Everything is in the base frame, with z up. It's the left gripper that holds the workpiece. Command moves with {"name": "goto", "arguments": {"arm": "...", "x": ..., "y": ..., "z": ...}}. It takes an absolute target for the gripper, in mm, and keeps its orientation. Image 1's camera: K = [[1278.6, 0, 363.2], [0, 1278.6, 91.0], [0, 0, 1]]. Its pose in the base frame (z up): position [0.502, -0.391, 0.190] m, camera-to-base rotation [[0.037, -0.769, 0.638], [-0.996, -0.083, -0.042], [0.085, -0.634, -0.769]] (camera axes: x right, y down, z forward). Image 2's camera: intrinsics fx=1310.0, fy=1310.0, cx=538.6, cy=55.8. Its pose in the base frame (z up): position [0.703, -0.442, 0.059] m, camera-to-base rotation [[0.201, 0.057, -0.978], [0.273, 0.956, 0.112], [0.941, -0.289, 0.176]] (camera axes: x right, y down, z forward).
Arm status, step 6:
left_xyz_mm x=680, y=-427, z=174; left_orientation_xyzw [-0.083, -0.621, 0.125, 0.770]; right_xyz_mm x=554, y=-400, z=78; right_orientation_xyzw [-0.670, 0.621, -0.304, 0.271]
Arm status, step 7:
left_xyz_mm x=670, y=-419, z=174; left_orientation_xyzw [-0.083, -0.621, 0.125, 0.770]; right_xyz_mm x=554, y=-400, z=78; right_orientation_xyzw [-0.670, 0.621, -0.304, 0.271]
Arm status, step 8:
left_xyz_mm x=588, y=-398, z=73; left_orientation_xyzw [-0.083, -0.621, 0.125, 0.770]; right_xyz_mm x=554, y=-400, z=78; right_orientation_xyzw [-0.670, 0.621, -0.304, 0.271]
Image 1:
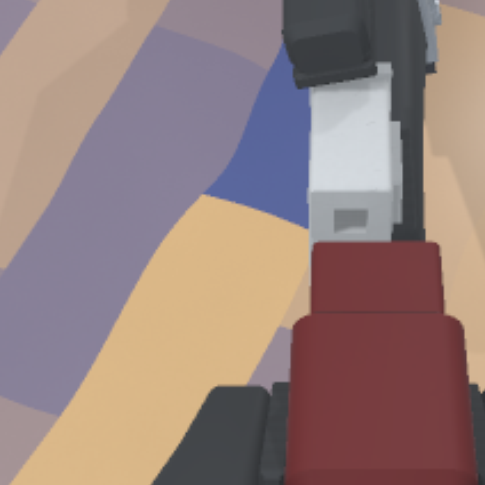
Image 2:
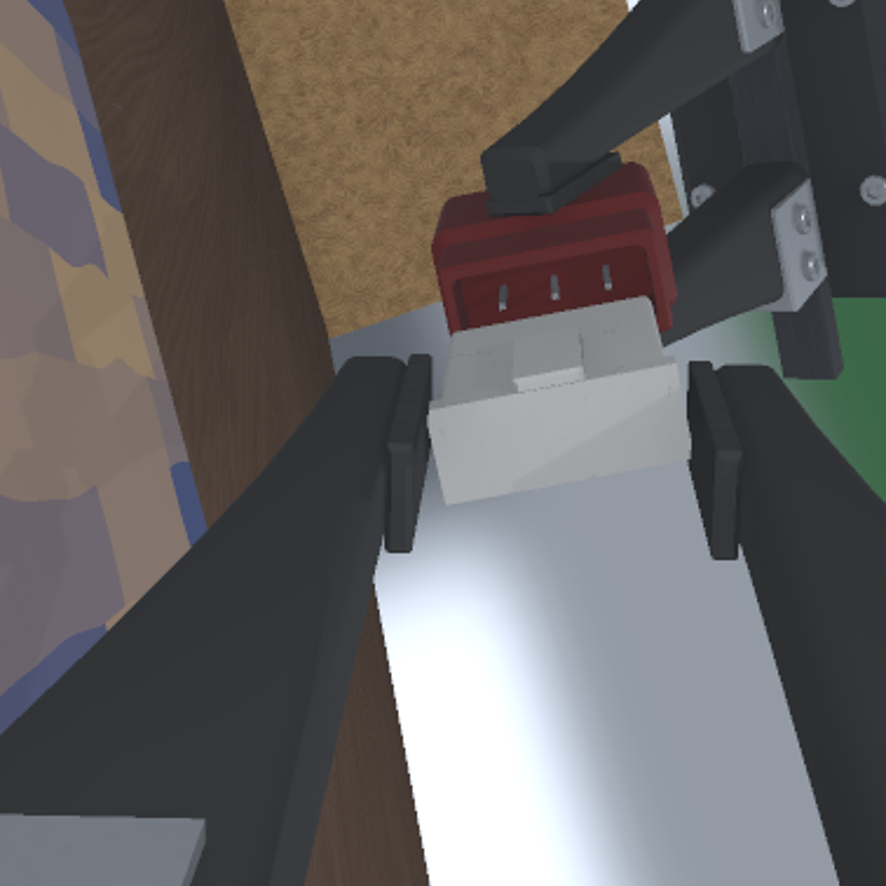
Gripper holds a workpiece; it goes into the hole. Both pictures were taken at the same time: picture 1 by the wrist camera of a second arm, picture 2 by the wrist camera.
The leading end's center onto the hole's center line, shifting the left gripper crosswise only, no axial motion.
{"name": "goto", "arguments": {"arm": "left", "x": 588, "y": -400, "z": 74}}
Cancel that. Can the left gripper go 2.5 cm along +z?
{"name": "goto", "arguments": {"arm": "left", "x": 588, "y": -398, "z": 98}}
